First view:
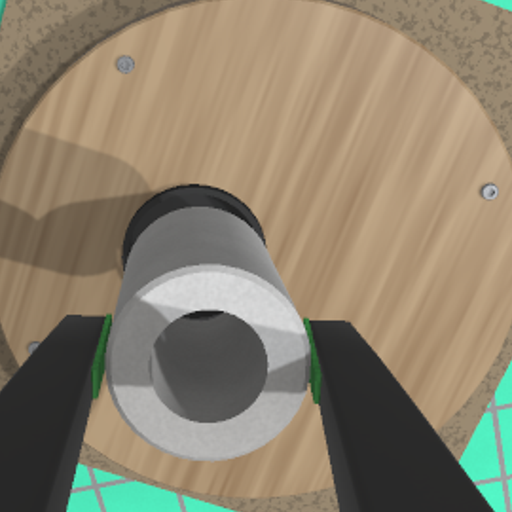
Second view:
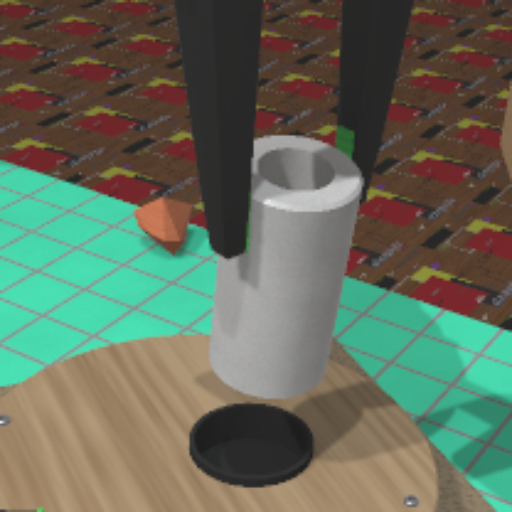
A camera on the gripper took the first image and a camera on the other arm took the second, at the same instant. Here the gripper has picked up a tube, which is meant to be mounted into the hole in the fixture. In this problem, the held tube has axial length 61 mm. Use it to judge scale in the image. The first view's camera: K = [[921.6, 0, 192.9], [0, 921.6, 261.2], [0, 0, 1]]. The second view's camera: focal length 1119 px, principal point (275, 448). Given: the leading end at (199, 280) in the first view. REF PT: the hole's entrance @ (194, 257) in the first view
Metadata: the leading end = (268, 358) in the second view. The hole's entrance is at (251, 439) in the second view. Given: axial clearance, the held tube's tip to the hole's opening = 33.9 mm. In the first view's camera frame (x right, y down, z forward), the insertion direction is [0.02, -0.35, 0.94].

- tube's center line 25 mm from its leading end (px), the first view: (202, 308)
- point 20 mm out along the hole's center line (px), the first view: (192, 285)
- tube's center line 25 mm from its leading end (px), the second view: (278, 287)
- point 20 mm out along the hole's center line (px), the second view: (253, 385)
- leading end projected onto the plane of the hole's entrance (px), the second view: (263, 452)
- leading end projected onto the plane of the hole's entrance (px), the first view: (201, 232)

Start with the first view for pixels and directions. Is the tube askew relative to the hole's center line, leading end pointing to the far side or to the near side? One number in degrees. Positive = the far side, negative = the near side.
8

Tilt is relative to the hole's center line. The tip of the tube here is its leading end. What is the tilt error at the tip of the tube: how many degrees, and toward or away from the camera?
8° away from the camera

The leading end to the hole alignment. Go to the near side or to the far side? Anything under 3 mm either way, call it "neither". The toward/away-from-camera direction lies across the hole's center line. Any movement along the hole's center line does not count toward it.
far side

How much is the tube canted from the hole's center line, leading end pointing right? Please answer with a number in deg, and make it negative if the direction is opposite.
-2

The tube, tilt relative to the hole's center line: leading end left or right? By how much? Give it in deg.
2 degrees left

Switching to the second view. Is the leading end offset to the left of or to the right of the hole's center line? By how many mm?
3.7 mm right
